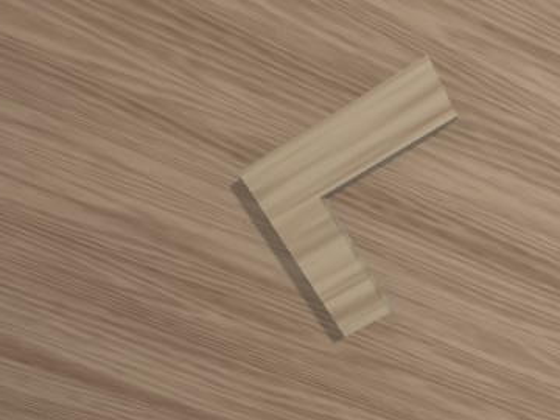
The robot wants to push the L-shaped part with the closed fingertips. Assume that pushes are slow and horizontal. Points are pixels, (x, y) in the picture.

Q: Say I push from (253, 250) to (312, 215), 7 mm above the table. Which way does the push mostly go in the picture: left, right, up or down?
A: right

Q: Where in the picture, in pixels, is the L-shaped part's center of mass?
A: (343, 195)

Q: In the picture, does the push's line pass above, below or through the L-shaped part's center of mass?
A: Through it

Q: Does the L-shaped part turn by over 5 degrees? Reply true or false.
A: false
